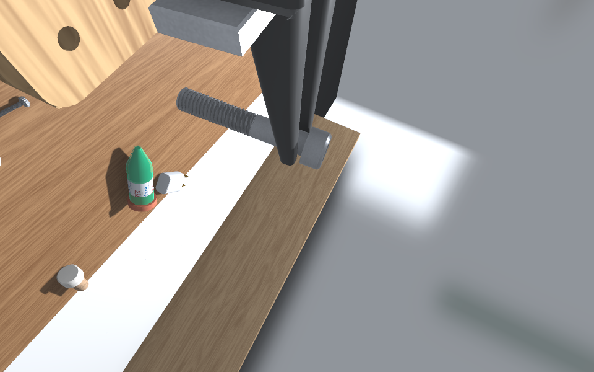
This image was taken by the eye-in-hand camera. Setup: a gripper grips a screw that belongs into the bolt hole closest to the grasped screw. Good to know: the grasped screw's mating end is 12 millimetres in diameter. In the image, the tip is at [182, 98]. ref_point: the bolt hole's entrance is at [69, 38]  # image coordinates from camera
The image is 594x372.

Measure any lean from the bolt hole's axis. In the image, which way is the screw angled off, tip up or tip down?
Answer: Tip down

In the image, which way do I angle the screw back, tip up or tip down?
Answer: Tip up

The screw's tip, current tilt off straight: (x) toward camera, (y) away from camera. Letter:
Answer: x

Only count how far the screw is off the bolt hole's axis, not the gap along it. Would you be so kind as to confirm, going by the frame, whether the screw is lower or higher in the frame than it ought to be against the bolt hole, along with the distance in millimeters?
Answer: Lower, 4.9 mm

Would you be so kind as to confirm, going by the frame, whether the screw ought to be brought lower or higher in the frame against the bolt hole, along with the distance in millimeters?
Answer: Higher, 4.9 mm

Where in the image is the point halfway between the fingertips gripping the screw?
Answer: [296, 146]

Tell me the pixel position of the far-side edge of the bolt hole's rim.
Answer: [79, 43]

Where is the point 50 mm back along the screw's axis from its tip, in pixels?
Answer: [274, 133]

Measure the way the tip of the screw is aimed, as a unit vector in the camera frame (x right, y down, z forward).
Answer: [-0.93, -0.36, 0.09]

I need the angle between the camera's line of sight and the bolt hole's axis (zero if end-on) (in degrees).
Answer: 41°

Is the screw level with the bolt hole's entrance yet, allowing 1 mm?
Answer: no

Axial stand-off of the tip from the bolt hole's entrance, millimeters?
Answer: 76.7 mm

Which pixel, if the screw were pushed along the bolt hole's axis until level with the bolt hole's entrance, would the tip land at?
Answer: [64, 47]

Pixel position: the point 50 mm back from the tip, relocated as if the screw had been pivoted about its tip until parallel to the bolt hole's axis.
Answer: [270, 137]
